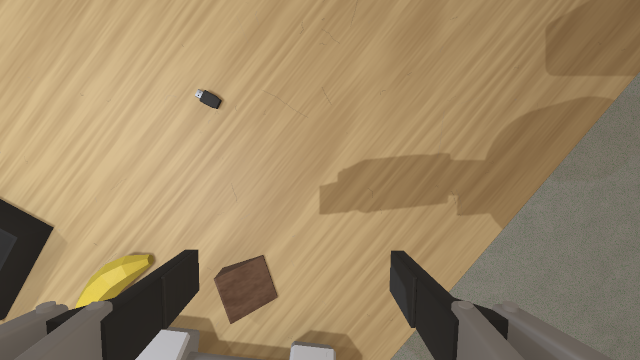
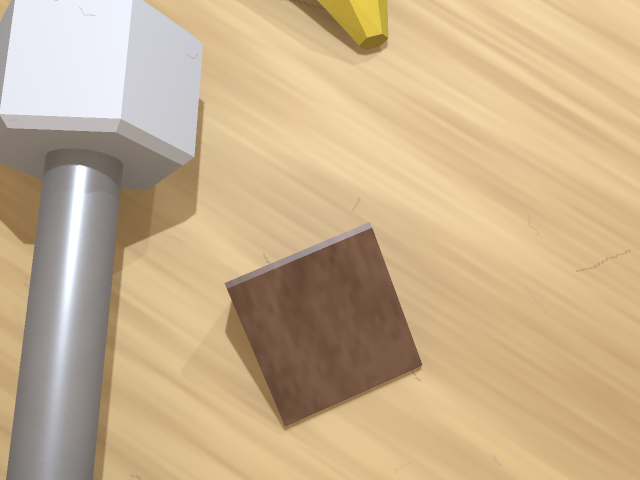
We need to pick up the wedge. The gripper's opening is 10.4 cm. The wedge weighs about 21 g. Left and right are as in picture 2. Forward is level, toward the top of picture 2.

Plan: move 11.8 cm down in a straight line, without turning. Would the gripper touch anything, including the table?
No.
